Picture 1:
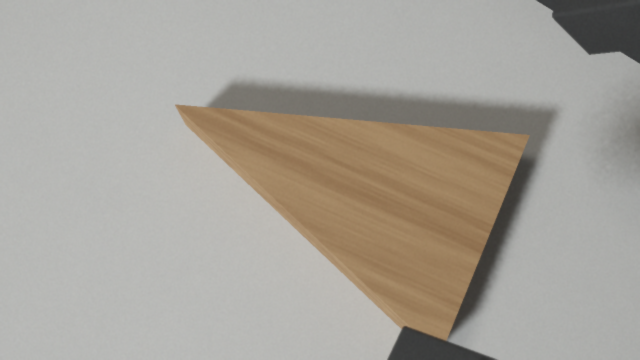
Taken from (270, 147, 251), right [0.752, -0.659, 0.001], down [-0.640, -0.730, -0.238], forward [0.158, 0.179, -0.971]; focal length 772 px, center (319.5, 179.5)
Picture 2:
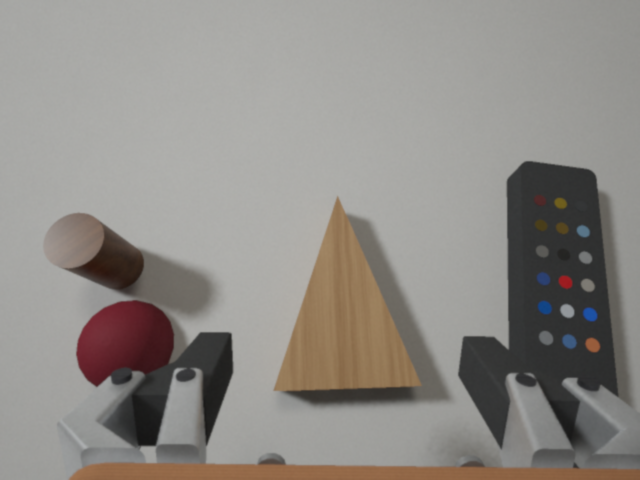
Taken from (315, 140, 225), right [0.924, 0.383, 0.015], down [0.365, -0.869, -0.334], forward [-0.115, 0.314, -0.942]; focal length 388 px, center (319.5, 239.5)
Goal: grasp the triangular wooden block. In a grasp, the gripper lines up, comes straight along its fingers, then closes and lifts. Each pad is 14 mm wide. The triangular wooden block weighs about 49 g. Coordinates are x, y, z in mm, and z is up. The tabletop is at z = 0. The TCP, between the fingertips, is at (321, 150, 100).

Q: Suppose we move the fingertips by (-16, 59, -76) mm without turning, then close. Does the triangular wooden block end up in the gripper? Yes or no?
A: No

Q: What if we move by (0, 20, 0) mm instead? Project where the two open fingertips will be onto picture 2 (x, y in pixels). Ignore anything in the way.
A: (260, 294) and (476, 298)
